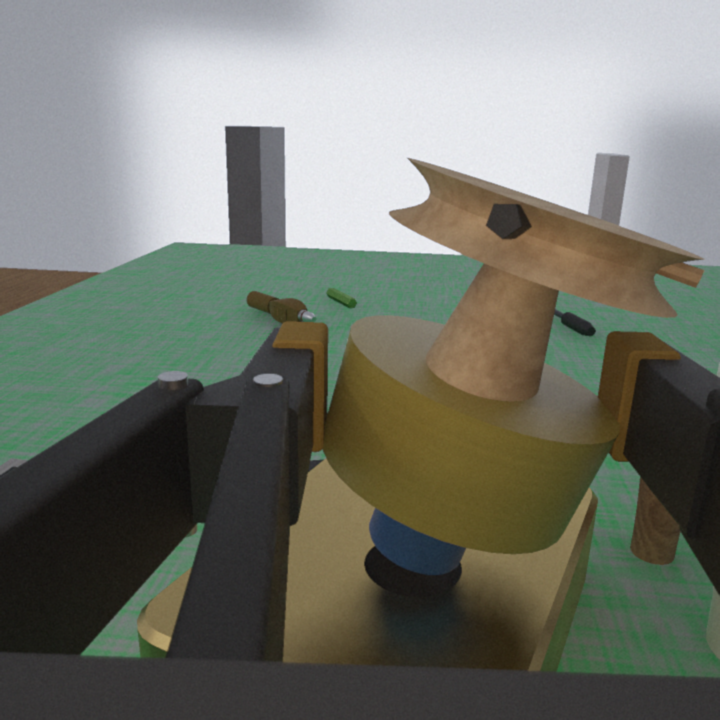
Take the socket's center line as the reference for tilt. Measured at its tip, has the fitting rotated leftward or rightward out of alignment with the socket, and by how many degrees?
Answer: Leftward, 16.0°
